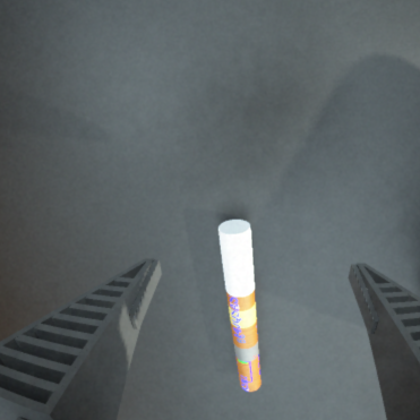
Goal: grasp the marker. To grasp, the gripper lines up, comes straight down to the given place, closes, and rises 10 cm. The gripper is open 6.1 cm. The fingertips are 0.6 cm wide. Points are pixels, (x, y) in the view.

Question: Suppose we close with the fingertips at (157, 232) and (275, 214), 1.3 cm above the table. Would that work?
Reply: No.
